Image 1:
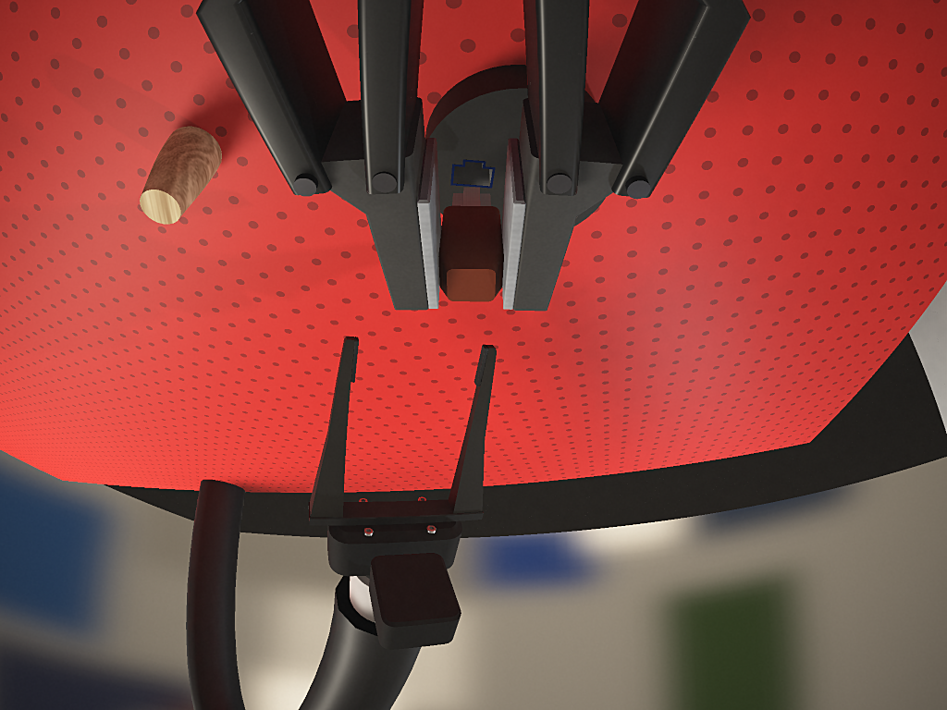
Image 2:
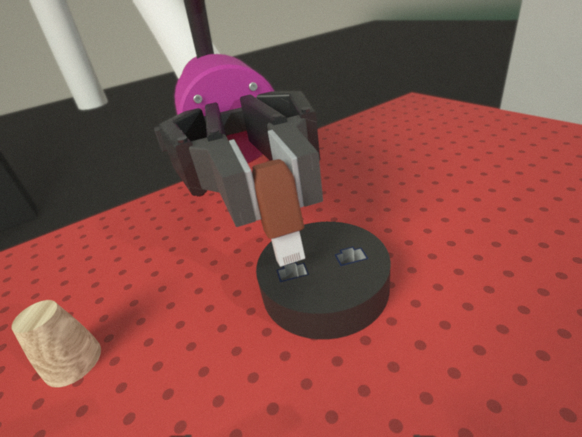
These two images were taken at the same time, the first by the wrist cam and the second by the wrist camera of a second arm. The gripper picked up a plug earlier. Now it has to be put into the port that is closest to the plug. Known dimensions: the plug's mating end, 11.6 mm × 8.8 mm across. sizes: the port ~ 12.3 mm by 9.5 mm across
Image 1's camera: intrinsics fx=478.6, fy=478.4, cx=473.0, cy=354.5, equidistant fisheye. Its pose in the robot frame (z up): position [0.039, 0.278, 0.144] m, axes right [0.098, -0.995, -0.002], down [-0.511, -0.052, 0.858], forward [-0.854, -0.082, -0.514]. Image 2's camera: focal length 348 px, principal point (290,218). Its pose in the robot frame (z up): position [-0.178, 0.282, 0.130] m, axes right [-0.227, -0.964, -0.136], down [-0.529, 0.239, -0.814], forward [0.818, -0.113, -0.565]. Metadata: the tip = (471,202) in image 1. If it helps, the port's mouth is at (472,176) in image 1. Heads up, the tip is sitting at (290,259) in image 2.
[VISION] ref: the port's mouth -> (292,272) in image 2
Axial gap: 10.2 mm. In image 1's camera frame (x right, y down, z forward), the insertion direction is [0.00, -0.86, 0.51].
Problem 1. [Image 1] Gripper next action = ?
Swing the plug's back end 14° to the far side, pivoting on its tip. Twist it 5° clockwise, as seen from its back end. Move the plug 2.7 mm to the near side. Then guide it straight in.
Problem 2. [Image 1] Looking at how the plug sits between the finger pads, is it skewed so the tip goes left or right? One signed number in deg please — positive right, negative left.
0
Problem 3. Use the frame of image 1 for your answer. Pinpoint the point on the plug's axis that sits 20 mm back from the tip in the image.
(471,234)
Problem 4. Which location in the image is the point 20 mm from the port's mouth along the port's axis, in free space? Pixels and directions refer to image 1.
(472,216)
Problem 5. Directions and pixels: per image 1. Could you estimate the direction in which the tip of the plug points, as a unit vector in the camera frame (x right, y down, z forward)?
[0.00, -0.71, 0.70]
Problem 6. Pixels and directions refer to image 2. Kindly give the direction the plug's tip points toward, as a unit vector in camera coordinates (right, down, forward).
[0.20, 0.91, 0.36]
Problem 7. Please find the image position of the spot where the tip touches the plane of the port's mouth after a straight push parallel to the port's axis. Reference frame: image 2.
(293,276)
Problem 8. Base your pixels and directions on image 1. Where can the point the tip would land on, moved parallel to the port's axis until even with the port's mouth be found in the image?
(471,182)
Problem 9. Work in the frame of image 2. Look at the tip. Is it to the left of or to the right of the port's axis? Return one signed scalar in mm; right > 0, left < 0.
0.3
